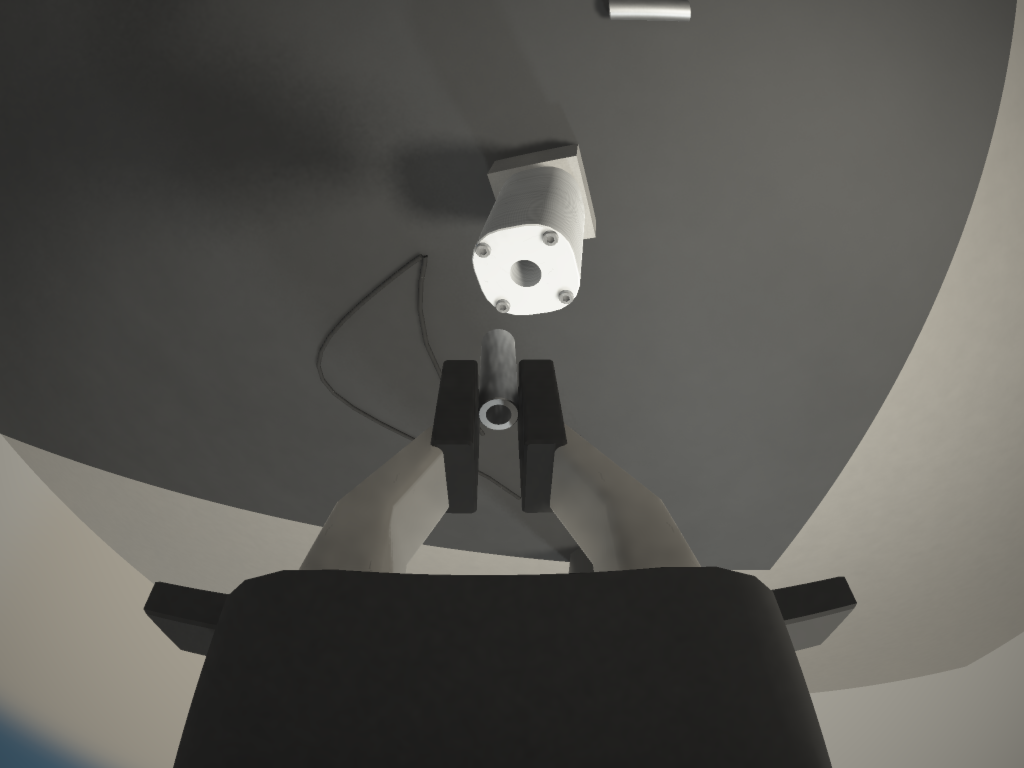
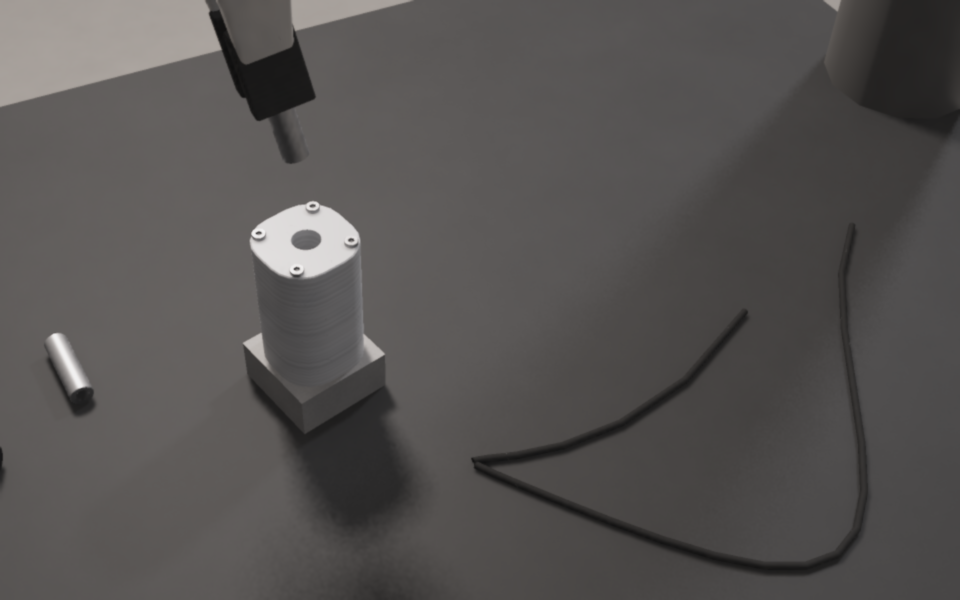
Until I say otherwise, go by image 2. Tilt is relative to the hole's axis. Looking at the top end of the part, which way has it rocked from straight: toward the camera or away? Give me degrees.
Away from the camera, 7°
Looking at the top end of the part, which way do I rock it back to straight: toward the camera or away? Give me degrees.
Toward the camera, 7°
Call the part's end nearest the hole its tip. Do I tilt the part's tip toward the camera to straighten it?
No.
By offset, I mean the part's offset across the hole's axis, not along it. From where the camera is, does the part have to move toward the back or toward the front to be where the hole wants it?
back
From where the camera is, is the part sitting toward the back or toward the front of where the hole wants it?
front
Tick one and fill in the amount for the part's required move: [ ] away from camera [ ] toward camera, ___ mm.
Away from camera, 3 mm
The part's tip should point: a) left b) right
a
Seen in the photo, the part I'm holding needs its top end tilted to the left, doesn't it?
No
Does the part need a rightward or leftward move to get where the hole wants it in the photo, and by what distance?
Rightward, 1 mm
